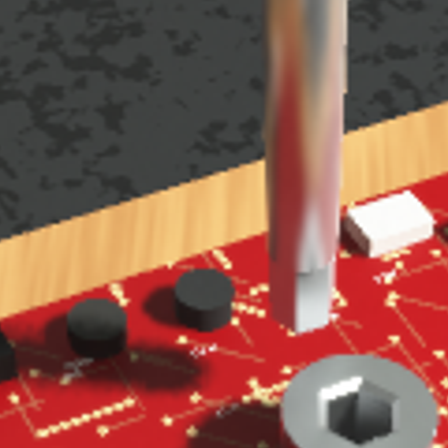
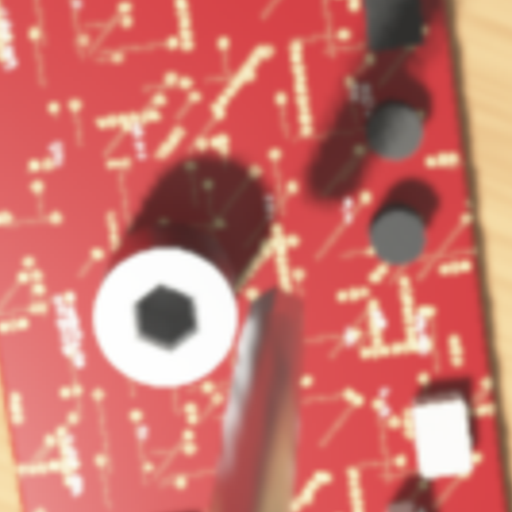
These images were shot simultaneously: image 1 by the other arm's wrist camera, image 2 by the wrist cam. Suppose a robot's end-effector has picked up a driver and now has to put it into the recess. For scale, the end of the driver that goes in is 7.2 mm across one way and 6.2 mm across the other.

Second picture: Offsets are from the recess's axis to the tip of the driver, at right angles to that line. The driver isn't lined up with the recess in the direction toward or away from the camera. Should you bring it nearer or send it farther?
Farther
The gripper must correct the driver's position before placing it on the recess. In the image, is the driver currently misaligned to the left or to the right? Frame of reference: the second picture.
To the right
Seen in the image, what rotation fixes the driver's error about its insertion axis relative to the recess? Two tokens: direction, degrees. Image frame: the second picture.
anticlockwise 8
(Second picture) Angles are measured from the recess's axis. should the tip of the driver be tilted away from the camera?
no
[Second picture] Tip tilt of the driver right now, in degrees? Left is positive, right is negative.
-4°
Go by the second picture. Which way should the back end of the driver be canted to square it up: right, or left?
It should be canted right.
